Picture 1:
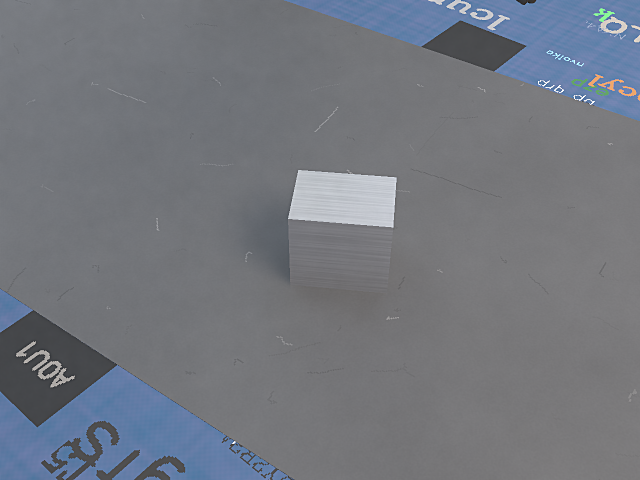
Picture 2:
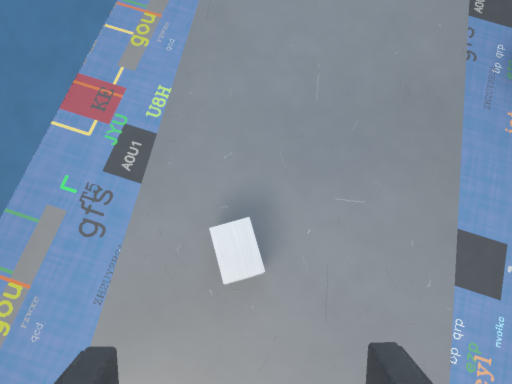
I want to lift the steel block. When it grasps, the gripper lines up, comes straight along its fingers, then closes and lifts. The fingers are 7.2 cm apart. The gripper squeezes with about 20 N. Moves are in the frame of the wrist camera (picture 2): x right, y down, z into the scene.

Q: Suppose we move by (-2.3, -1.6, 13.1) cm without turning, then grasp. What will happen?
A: It's held firmly, and lifts cleanly.

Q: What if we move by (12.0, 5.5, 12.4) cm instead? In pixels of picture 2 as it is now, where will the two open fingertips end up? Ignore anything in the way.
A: (380, 357) and (488, 355)

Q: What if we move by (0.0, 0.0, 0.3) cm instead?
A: (122, 366) and (362, 362)

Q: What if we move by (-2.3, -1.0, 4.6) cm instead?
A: (107, 290) and (278, 288)

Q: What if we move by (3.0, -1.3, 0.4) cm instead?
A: (224, 321) and (459, 318)
